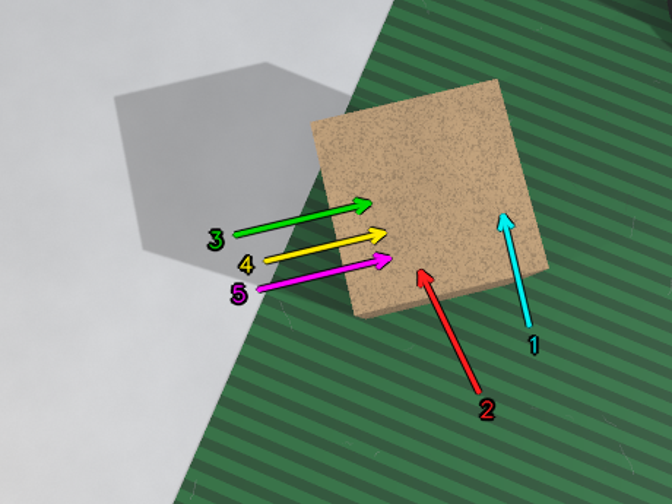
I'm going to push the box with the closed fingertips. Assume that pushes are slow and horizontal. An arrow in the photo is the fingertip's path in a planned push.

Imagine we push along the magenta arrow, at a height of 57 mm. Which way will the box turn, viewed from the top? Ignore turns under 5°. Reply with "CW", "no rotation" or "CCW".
CCW
